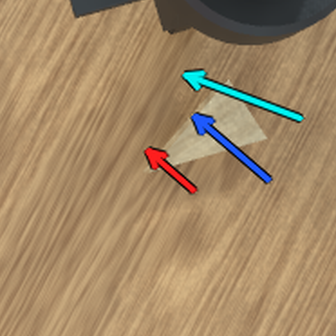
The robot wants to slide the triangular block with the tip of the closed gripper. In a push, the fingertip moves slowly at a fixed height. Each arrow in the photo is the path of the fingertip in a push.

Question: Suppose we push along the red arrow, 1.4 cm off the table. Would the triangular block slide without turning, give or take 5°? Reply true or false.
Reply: false
